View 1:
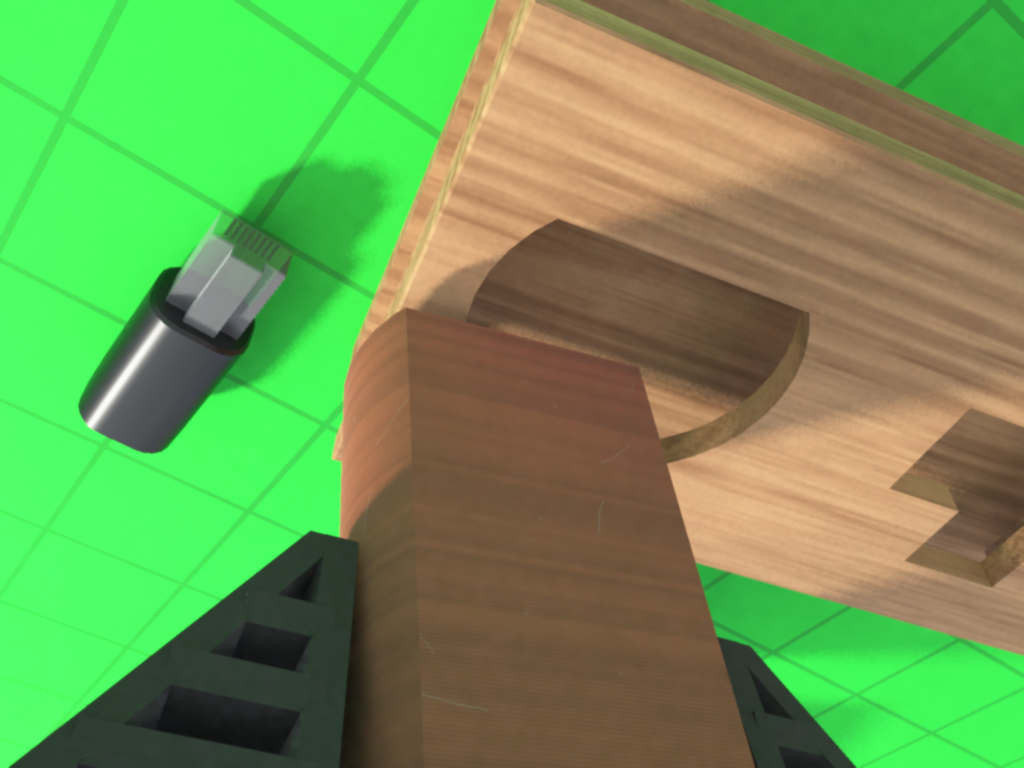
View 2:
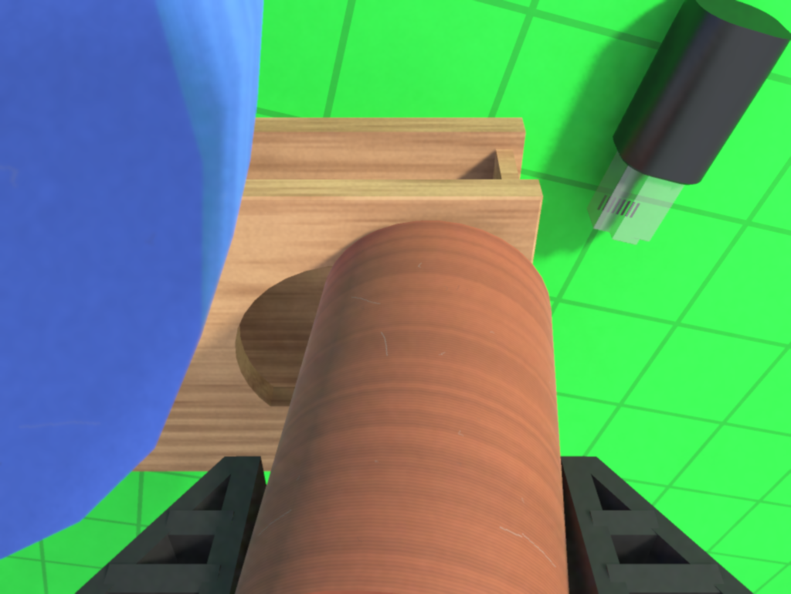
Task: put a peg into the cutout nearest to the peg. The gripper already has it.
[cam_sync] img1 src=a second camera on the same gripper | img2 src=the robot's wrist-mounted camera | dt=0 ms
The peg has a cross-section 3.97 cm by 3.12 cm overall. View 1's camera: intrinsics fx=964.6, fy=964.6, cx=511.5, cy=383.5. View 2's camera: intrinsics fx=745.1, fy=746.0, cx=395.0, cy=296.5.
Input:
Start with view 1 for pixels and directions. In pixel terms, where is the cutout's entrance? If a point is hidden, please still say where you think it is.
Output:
[634, 348]
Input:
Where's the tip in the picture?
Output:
[493, 399]
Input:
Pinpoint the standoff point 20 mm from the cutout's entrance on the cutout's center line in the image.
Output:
[651, 458]
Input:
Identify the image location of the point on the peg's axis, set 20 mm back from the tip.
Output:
[508, 517]
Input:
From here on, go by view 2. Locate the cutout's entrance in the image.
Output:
[355, 357]
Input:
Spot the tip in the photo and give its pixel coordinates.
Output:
[435, 314]
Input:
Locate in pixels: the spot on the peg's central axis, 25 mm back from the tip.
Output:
[422, 426]
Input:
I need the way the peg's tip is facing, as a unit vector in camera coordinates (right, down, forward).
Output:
[0.11, -0.65, 0.75]
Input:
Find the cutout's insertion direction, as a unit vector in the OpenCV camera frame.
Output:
[0.00, -0.66, 0.75]
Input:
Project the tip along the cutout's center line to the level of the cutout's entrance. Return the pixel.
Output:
[434, 304]
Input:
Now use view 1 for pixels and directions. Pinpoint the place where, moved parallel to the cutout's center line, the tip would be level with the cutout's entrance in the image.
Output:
[493, 387]
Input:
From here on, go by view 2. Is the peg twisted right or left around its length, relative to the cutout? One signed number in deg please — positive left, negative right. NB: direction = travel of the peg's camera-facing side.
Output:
0.0
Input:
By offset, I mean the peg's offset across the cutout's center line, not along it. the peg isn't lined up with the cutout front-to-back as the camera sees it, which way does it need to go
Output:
back, away from the camera
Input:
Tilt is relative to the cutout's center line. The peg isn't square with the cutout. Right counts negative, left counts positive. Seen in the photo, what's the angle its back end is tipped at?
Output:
6.6°
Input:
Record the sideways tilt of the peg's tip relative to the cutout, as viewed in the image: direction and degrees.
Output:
Right, 6.6°
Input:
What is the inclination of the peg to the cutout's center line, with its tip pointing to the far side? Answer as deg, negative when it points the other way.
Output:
+0.3
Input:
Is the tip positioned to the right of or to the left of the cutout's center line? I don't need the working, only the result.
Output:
right
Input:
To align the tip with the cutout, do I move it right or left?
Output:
left
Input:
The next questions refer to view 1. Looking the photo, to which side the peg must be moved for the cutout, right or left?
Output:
Right
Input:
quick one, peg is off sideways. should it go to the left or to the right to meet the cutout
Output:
to the right
